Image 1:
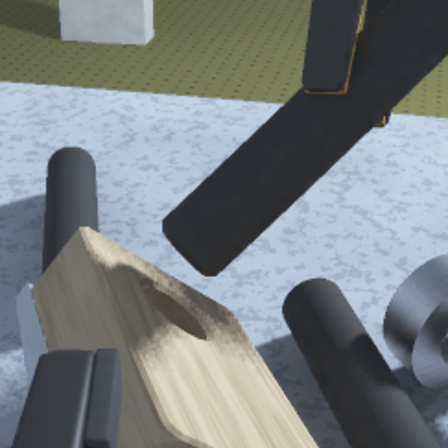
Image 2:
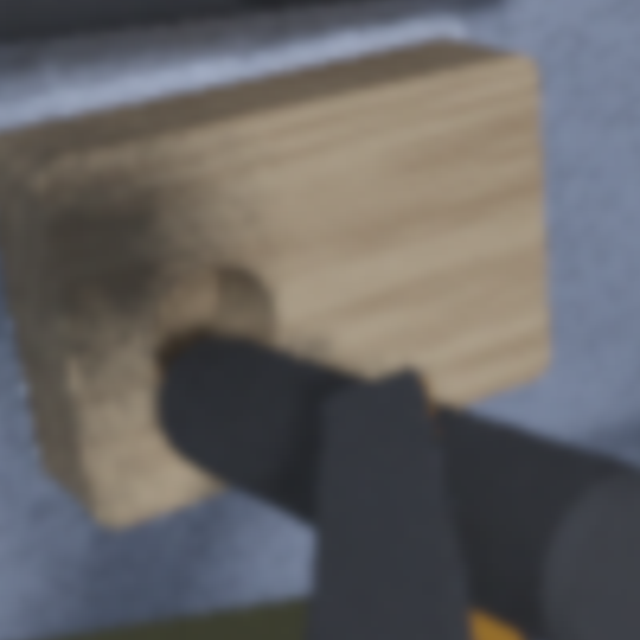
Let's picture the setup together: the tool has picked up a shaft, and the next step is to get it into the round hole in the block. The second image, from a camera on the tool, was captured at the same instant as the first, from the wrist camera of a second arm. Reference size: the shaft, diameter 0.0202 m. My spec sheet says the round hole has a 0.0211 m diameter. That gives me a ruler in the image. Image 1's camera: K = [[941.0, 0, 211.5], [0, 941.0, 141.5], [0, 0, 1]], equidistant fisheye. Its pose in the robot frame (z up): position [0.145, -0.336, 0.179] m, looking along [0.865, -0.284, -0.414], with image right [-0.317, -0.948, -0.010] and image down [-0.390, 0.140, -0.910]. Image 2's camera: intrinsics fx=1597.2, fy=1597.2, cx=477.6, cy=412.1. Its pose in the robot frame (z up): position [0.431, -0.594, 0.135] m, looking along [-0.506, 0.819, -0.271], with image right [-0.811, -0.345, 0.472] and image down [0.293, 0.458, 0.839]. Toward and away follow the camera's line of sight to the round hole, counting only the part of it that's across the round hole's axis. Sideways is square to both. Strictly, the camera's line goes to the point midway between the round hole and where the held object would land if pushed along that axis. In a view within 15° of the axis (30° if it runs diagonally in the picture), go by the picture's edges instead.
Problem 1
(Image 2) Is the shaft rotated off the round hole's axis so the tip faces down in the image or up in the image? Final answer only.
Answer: Down
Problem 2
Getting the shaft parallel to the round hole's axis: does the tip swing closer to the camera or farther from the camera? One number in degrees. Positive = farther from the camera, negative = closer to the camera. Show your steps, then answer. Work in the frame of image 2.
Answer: Tip at (218, 402)
50 mm back along its center line: (391, 474)
If it were straight, that would be at (409, 534)
The difference has a component of 43.8 px closer to the camera
At about 6.32 px/mm, that's 43.8 / 6.32 = 6.9 mm
Its back end leans asin(6.9 / 50) = 8° that way, so its tip points farther from the camera
Answer: -8
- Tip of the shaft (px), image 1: (184, 252)
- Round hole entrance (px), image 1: (177, 309)
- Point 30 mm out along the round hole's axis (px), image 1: (251, 220)
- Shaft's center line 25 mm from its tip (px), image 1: (254, 186)
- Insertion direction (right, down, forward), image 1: [-0.62, 0.77, 0.12]
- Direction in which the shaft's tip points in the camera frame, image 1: [-0.72, 0.69, 0.01]
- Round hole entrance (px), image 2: (220, 334)
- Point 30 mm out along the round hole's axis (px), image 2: (322, 397)
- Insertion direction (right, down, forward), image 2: [-0.58, -0.32, 0.75]
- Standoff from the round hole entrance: 11.9 mm
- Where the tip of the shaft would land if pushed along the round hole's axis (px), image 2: (181, 377)
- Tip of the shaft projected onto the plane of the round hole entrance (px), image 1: (155, 287)
